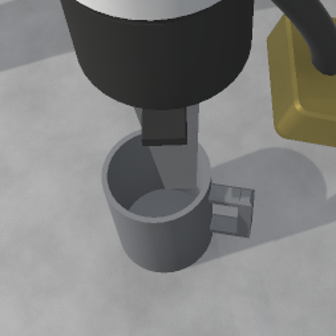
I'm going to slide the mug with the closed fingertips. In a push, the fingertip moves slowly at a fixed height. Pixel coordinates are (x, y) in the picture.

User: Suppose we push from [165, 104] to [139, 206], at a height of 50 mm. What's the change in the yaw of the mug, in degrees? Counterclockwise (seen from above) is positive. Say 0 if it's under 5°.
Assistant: 34
